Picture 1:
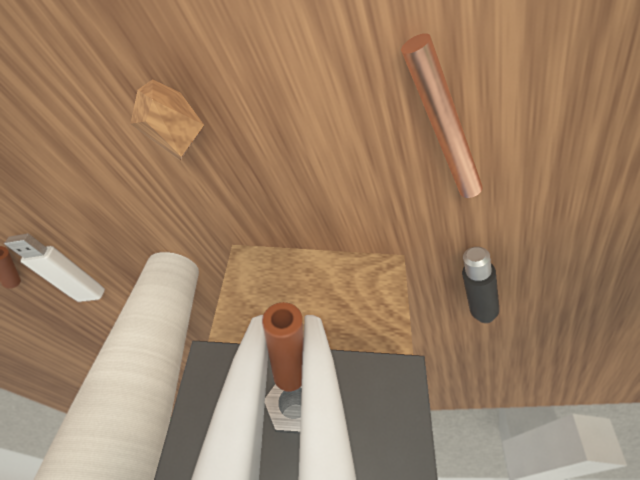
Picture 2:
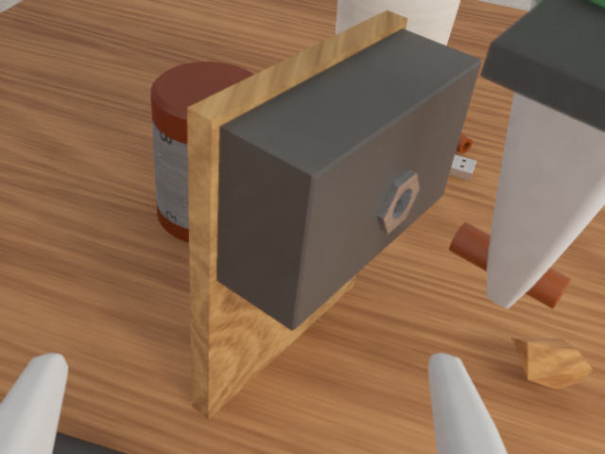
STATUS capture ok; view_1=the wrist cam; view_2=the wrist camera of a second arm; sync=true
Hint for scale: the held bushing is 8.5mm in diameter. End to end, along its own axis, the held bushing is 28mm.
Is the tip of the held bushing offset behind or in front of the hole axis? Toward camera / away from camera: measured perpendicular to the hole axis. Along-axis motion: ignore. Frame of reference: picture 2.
behind

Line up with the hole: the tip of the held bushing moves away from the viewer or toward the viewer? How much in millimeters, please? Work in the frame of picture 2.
toward, 1.8 mm

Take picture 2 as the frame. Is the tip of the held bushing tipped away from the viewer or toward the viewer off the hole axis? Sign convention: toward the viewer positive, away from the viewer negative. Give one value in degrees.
3

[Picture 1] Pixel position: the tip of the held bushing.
[289, 375]

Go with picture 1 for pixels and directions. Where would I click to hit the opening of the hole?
[294, 402]

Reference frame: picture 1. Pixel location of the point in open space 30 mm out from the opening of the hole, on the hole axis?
[290, 361]

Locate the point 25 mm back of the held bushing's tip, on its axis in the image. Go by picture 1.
[283, 326]

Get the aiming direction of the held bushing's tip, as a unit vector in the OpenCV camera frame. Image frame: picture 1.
[0.00, 0.67, 0.74]

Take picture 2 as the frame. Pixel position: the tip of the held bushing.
[457, 236]

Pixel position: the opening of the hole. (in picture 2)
[402, 203]

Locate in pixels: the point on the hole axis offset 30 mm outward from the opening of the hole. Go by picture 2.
[506, 258]

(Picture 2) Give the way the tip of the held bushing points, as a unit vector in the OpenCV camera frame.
[-0.79, -0.48, 0.37]

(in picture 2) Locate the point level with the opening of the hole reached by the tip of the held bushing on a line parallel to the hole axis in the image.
[402, 207]

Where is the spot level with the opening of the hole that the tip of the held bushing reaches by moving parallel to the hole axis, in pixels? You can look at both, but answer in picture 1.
[291, 396]
